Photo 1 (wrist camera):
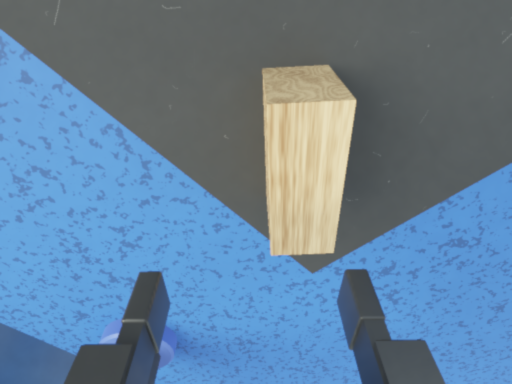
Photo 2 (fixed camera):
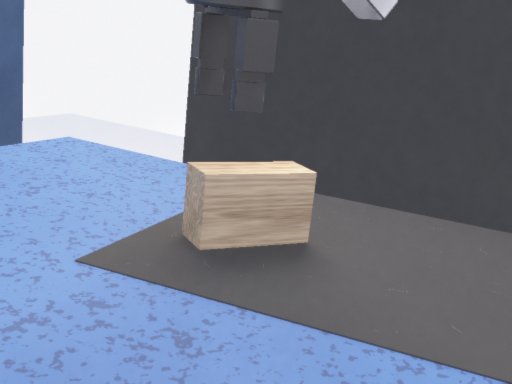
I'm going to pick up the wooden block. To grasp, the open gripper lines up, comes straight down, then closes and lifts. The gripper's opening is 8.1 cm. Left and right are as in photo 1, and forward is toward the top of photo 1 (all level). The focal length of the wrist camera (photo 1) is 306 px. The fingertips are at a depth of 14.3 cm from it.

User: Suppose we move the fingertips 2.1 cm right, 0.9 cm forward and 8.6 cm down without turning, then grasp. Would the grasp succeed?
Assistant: Yes

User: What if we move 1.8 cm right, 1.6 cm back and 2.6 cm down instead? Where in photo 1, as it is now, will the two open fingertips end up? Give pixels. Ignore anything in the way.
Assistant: (214, 267) and (356, 265)

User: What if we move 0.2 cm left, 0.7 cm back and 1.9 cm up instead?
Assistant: (154, 336) and (342, 333)

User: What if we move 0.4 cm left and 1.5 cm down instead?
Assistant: (164, 263) and (324, 261)

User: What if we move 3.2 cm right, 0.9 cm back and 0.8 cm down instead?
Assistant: (237, 285) and (396, 283)

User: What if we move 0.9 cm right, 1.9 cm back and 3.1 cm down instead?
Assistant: (199, 263) and (337, 261)

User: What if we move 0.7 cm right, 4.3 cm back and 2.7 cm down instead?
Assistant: (199, 293) and (329, 292)

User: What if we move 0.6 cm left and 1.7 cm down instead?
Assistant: (161, 261) and (320, 259)

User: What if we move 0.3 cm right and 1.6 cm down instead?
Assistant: (179, 262) and (338, 260)
